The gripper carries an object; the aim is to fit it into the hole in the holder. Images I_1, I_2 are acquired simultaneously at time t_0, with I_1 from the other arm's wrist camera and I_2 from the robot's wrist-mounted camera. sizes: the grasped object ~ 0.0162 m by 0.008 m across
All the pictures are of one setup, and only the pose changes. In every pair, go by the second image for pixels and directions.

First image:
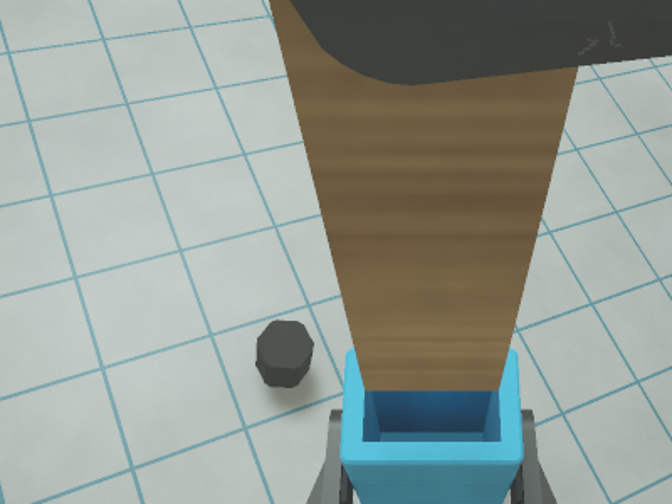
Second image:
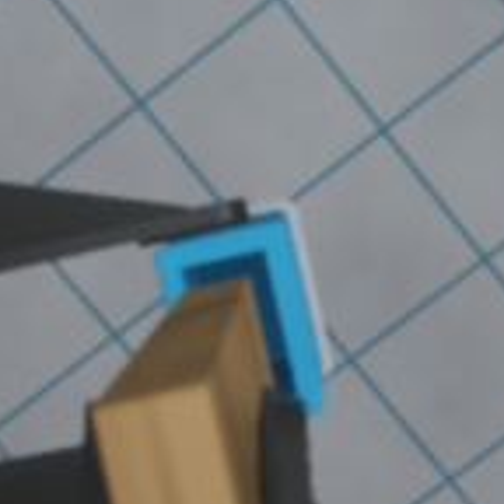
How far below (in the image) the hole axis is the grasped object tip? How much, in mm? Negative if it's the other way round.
0
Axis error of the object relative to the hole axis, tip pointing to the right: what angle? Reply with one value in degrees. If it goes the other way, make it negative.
0
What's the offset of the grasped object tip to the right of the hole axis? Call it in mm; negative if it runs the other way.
0
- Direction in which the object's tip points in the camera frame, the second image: [0.06, -0.02, 1.00]

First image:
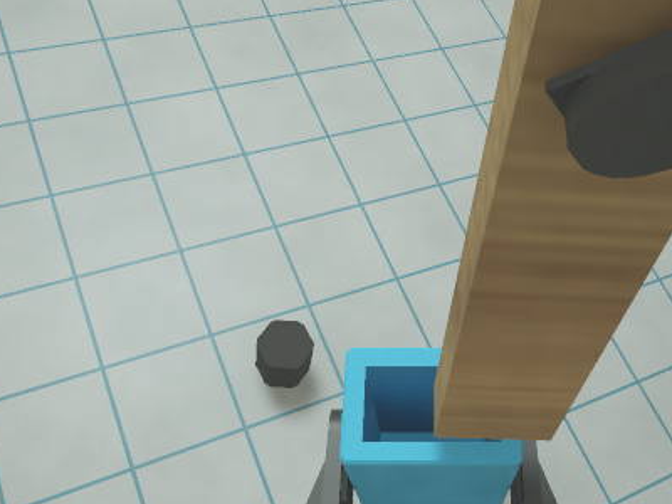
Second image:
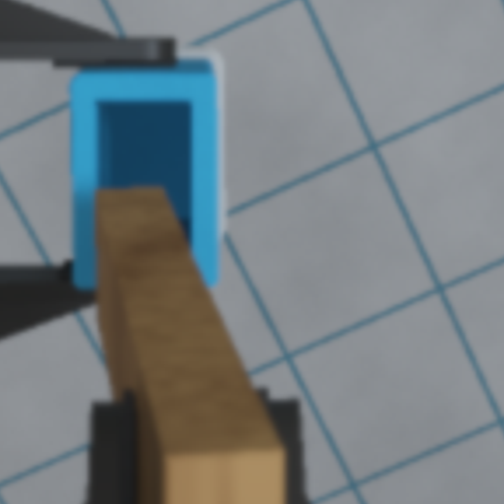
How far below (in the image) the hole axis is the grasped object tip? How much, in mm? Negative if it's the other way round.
8
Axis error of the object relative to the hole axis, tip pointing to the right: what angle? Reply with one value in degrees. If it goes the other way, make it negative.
-7
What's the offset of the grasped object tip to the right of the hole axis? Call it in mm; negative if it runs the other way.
-2
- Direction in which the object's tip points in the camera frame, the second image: [-0.13, -0.21, 0.97]

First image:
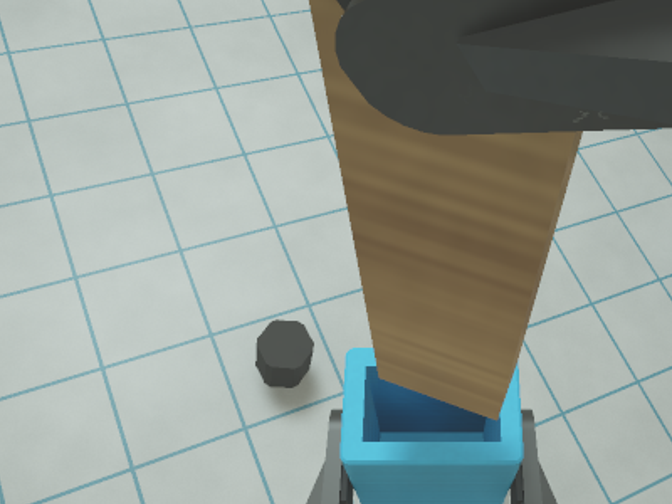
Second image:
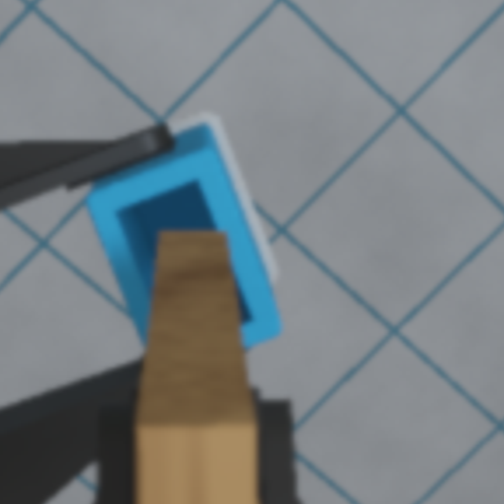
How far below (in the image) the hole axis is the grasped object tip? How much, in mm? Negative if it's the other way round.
2
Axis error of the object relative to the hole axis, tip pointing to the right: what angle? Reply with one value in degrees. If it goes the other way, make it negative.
0
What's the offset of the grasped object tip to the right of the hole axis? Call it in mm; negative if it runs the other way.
1
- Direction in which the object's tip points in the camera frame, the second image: [-0.01, -0.12, 0.99]

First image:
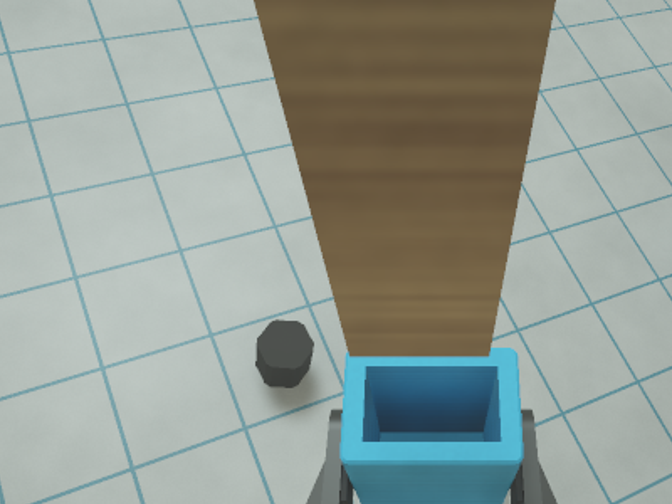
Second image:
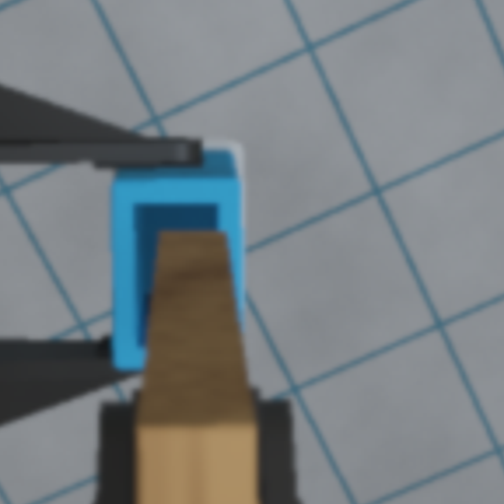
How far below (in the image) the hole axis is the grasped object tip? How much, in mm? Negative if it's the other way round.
-1
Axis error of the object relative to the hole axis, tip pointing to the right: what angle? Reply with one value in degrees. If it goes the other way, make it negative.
0
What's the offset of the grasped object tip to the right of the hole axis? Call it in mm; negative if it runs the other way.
2
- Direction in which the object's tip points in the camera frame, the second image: [-0.01, -0.12, 0.99]

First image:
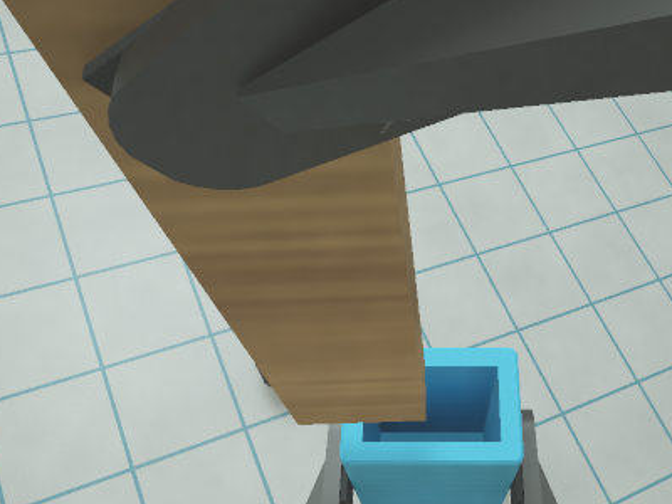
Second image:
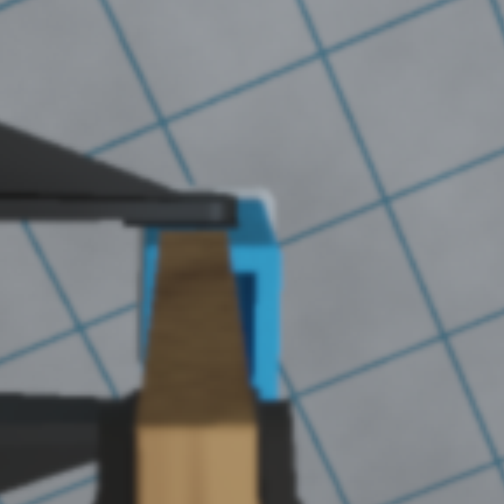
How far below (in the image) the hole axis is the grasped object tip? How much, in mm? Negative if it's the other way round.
-9
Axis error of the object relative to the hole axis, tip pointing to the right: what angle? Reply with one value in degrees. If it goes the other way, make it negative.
1
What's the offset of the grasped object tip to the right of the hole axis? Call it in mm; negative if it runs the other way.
-2
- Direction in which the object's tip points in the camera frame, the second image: [-0.01, -0.12, 0.99]

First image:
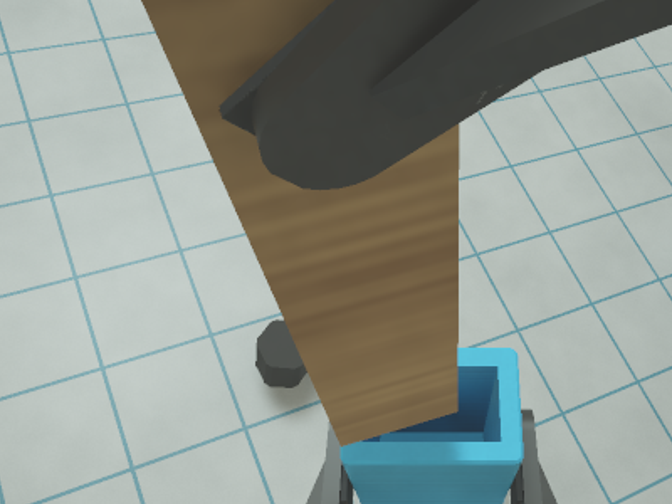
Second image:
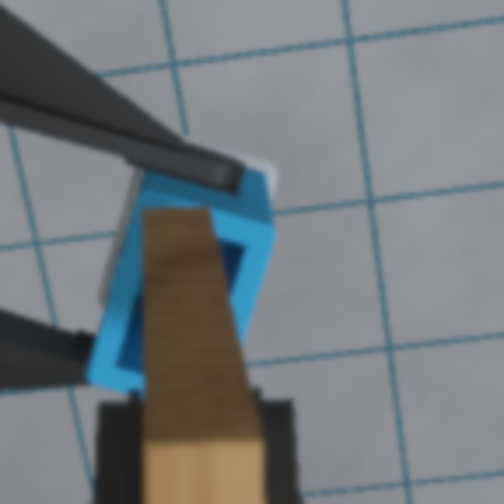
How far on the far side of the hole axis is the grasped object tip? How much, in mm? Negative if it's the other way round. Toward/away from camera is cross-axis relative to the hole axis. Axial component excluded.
-6
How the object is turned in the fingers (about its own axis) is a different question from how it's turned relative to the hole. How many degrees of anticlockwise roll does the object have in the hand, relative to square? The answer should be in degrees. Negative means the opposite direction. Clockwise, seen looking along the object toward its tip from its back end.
0
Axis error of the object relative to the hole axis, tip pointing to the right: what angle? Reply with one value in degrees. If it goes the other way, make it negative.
-3
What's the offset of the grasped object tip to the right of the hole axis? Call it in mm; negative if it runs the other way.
-1
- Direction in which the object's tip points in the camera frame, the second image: [-0.04, -0.17, 0.98]
